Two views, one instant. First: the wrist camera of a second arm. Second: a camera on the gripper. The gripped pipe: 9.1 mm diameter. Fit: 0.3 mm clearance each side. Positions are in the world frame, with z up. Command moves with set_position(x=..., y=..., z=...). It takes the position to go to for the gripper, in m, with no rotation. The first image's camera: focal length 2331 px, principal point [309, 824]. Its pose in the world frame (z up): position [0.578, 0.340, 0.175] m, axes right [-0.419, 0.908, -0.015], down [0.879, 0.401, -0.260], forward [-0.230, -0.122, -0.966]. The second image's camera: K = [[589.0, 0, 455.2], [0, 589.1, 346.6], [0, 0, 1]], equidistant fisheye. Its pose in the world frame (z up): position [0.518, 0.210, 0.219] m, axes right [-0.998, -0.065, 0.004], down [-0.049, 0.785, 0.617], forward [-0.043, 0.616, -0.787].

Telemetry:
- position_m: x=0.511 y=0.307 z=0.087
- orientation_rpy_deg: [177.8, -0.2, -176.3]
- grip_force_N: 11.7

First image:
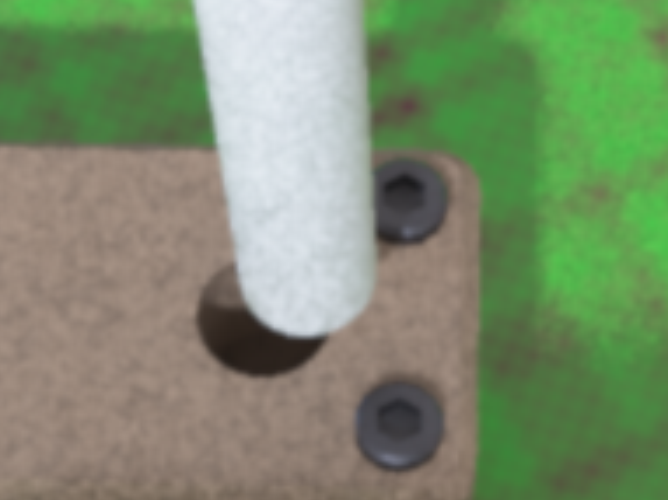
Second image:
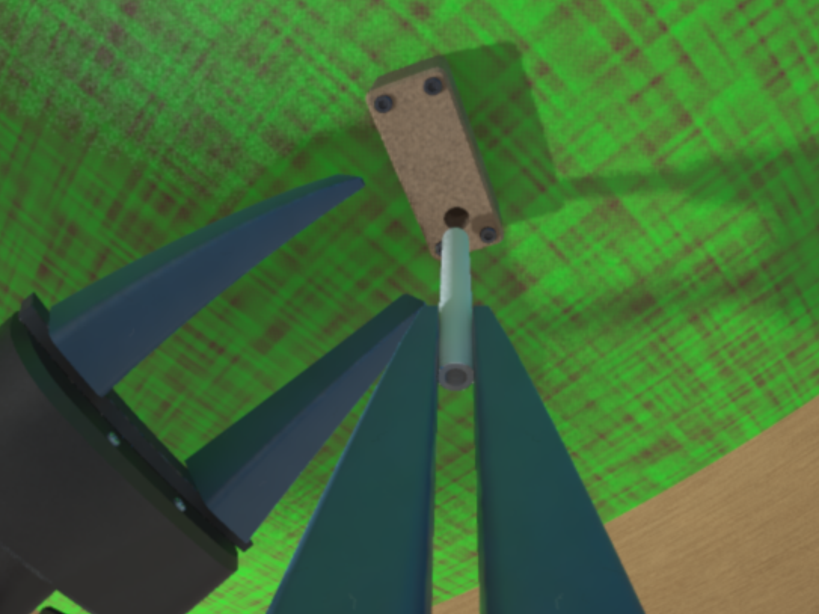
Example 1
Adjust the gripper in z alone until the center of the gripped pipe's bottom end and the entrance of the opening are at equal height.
set_position(x=0.511, y=0.307, z=0.078)
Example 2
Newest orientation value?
[177.8, -0.2, -176.3]
